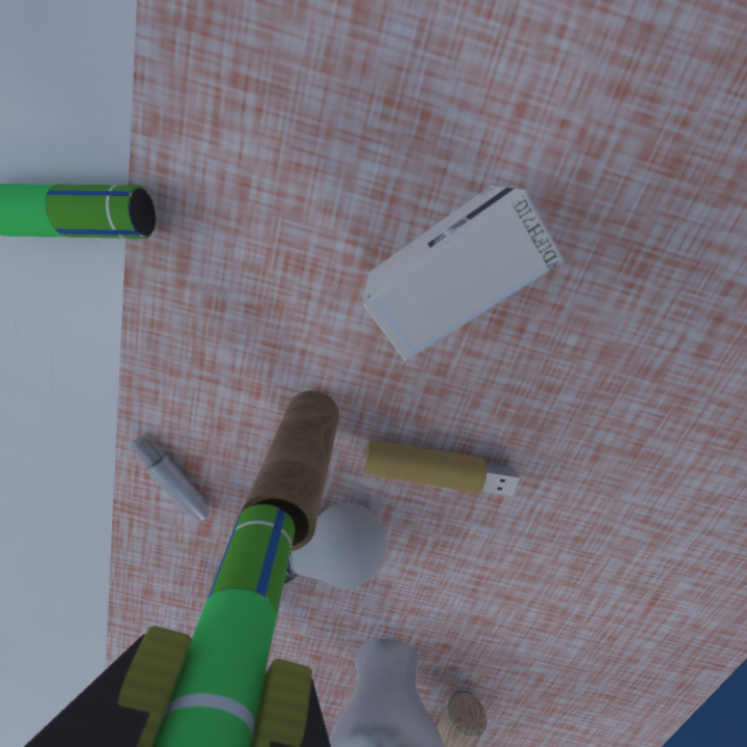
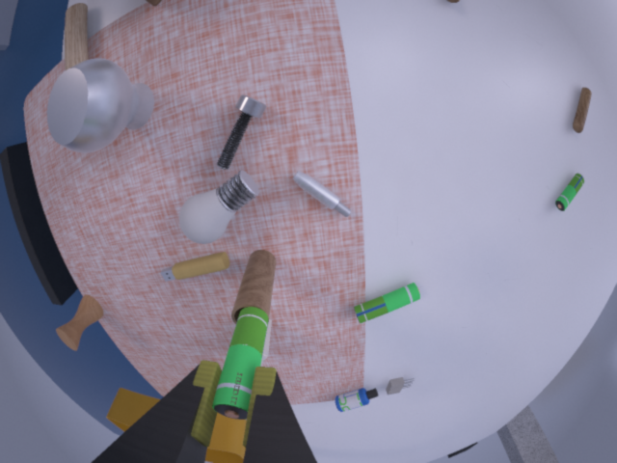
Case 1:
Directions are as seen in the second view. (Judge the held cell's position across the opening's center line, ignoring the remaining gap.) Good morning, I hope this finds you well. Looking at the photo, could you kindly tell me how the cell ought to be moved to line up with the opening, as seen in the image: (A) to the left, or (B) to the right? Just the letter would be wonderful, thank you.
A
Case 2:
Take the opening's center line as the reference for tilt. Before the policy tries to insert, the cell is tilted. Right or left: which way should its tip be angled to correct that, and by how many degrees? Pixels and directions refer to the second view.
Left, 2 degrees
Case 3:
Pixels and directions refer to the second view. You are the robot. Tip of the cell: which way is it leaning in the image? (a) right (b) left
a
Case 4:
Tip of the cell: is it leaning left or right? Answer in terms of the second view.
Right.
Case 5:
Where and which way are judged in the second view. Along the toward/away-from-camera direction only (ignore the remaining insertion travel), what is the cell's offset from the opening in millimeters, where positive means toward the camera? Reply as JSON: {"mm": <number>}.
{"mm": 2.1}
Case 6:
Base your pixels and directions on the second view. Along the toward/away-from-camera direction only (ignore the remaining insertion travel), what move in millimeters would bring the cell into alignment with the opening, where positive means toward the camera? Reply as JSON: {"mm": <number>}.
{"mm": -2.1}
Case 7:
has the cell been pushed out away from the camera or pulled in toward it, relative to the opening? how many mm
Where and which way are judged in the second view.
pulled in toward the camera, 2.1 mm
